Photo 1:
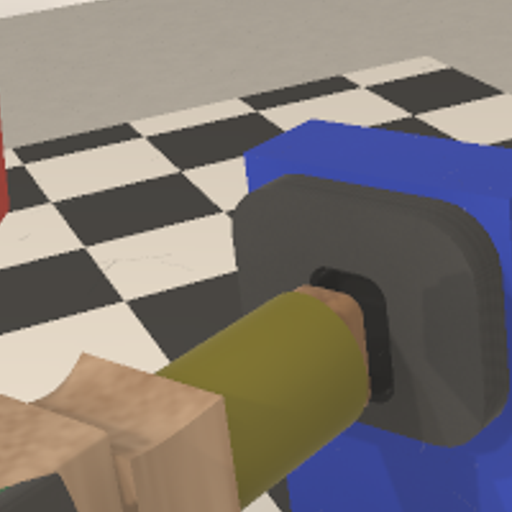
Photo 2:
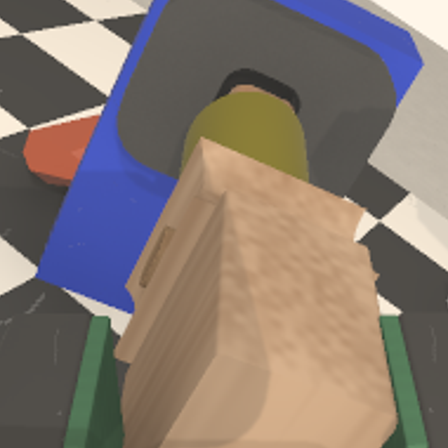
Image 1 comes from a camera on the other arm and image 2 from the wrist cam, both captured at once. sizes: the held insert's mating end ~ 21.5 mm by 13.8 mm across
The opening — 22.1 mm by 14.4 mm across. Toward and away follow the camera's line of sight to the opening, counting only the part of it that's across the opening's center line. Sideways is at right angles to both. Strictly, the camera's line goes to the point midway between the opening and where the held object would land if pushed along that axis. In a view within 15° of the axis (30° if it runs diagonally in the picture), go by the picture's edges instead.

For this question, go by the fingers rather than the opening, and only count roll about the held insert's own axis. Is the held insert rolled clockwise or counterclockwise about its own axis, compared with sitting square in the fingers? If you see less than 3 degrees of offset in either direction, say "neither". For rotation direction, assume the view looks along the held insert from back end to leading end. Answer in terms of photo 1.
Clockwise
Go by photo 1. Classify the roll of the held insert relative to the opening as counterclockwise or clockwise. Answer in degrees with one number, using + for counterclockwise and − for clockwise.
0
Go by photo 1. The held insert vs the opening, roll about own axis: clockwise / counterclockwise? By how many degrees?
0 degrees
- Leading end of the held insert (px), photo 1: (335, 345)
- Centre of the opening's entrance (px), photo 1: (351, 335)
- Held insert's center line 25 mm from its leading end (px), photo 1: (235, 415)
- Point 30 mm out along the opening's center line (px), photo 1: (233, 418)
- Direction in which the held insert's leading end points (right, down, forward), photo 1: [0.58, -0.34, 0.74]
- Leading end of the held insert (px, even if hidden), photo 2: (244, 135)
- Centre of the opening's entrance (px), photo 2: (244, 127)
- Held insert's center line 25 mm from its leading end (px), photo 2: (243, 199)
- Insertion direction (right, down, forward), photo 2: [-0.02, -0.57, 0.82]
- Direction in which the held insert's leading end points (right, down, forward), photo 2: [-0.02, -0.57, 0.82]
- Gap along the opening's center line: 4.4 mm
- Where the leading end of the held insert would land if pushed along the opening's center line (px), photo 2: (245, 126)
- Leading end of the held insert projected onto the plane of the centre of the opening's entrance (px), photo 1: (351, 334)
